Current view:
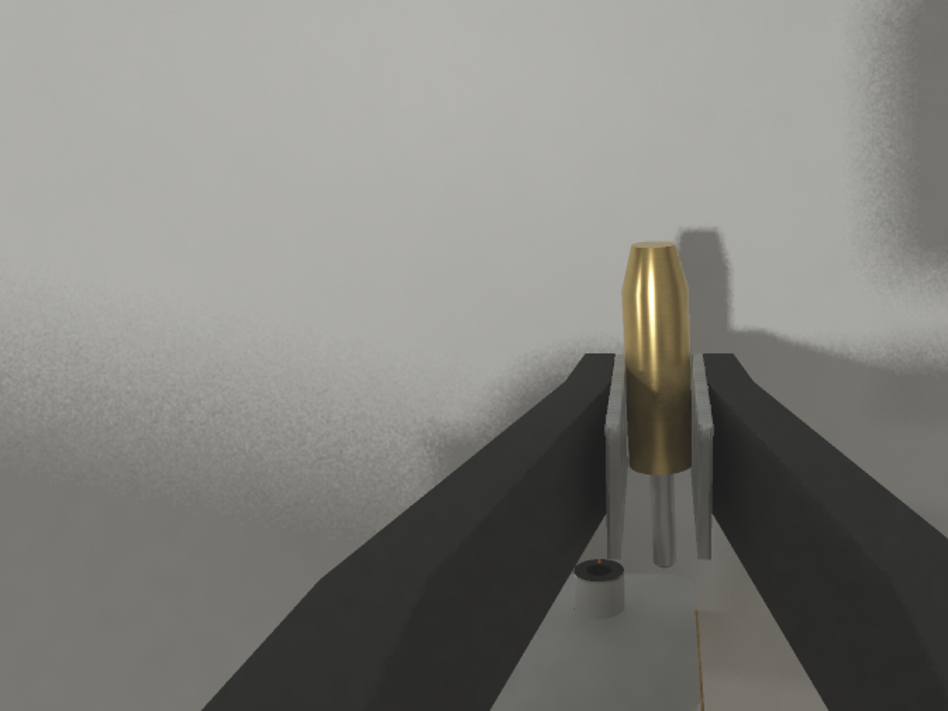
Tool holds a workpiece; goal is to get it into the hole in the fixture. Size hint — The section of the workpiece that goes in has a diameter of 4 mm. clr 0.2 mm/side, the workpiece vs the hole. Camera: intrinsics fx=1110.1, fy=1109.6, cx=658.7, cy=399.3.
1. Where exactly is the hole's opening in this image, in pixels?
(598, 570)

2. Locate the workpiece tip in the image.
(664, 564)

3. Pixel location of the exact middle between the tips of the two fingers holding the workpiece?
(659, 411)

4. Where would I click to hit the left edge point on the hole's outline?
(585, 570)

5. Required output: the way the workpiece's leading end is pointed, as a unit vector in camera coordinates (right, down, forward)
[0.03, 0.96, 0.29]

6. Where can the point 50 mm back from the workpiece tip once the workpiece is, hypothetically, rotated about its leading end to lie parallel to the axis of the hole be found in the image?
(665, 270)

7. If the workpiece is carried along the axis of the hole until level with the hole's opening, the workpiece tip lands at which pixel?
(664, 574)

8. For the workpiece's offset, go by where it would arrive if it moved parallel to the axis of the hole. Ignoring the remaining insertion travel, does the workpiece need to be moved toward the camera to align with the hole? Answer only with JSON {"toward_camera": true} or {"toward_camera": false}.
{"toward_camera": false}

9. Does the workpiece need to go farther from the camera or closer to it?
Farther from the camera, by 2 mm.

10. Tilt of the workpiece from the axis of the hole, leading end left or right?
Right

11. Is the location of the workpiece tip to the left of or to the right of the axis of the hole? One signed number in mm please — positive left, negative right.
-11
